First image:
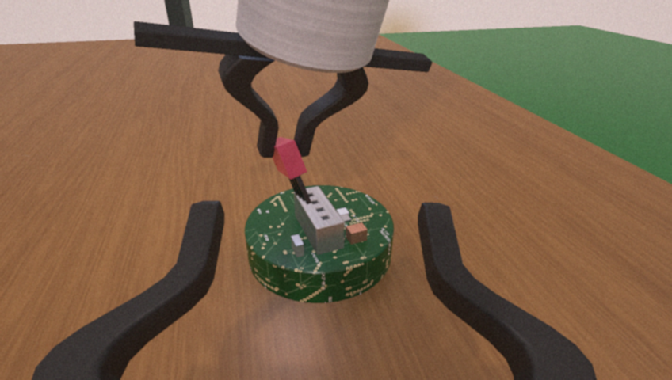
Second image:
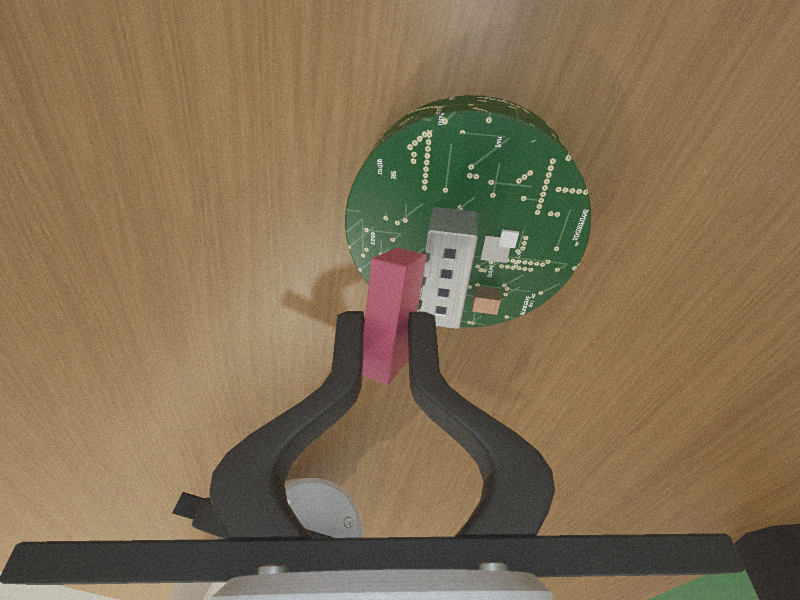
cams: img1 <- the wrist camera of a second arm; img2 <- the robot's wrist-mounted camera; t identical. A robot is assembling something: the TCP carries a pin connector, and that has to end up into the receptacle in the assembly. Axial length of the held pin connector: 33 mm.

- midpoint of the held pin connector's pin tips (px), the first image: (303, 198)
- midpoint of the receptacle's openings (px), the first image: (317, 205)
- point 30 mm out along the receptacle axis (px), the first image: (316, 155)
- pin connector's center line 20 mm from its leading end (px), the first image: (288, 164)
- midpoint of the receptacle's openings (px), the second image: (445, 284)
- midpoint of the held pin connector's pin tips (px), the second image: (420, 291)
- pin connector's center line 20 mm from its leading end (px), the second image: (398, 309)
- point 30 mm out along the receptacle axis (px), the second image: (438, 348)
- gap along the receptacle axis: 5.9 mm
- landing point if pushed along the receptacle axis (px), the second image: (422, 281)
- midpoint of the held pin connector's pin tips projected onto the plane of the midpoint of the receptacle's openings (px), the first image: (303, 208)
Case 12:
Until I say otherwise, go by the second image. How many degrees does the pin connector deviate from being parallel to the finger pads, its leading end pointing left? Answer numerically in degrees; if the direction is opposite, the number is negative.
-23
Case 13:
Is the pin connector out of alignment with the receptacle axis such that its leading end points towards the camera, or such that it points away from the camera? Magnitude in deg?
20° away
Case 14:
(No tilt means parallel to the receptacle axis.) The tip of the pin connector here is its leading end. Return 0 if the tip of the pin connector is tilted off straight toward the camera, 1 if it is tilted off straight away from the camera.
1
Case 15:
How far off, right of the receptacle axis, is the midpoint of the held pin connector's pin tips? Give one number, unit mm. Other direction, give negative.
-7.8
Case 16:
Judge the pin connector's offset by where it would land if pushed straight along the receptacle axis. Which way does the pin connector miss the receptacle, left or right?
left
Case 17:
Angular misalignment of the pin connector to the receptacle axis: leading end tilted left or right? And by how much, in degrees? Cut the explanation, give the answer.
15° right
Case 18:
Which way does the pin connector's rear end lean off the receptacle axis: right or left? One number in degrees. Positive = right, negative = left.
-15
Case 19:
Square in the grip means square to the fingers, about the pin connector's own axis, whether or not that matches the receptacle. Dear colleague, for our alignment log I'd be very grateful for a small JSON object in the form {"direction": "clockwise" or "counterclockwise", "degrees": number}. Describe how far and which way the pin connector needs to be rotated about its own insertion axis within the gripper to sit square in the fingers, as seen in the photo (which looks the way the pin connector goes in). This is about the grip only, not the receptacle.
{"direction": "counterclockwise", "degrees": 7}
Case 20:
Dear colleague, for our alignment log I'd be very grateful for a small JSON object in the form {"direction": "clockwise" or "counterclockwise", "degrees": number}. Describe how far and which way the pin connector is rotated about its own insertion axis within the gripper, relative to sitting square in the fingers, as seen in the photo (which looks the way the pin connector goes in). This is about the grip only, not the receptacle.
{"direction": "clockwise", "degrees": 7}
